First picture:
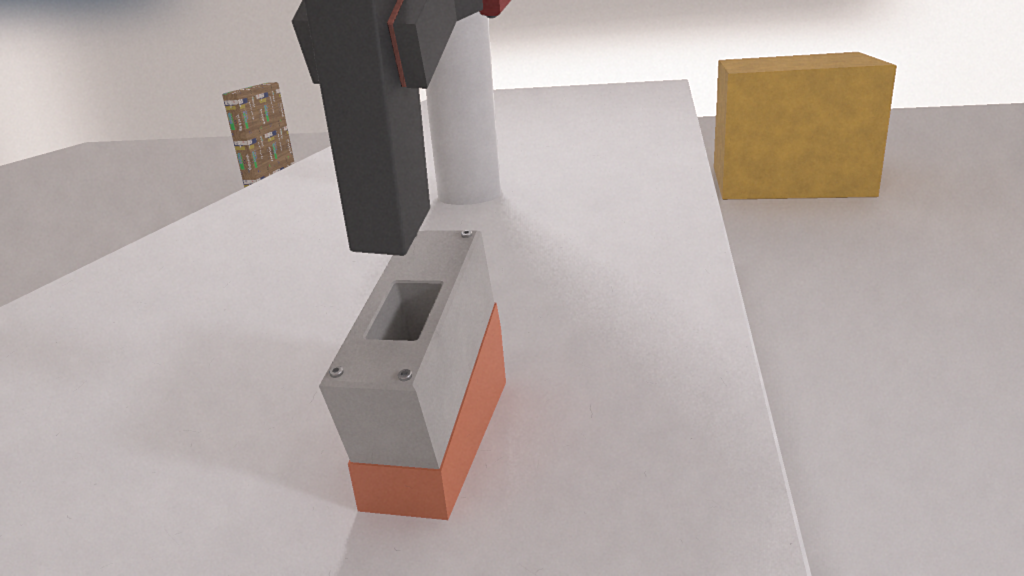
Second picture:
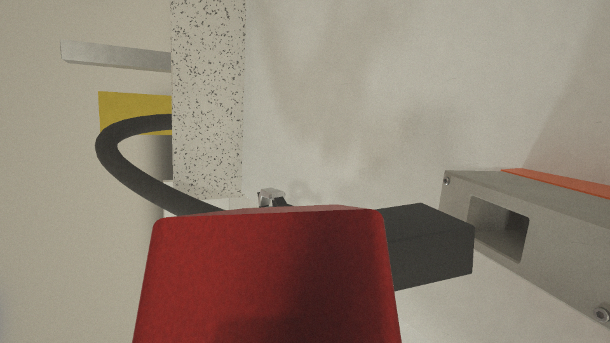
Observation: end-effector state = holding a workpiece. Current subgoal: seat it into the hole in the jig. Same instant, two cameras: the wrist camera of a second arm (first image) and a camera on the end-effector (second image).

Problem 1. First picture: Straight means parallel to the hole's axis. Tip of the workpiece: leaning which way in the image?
Left
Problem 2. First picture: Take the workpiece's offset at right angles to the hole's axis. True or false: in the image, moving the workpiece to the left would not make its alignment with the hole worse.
True
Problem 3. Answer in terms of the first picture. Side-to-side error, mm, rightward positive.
3.6 mm
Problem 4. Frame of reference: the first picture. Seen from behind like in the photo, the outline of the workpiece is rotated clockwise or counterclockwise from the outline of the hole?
counterclockwise
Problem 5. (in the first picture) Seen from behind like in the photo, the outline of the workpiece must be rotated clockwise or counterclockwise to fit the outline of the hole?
clockwise
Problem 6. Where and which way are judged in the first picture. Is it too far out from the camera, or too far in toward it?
Too far out from the camera, 6.2 mm.
